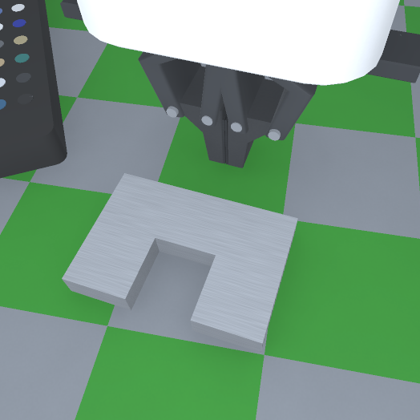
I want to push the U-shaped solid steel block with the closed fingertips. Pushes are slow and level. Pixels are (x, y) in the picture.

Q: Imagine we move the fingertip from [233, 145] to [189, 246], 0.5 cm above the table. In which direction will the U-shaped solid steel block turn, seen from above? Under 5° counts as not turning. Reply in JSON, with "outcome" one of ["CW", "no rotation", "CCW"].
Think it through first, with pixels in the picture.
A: In the picture, it goes mostly down.
The center of mass is at [188, 248].
The push's line passes through the center of mass.
Pushing down, through the center of mass, slides it with almost no turn.
Answer: {"outcome": "no rotation"}
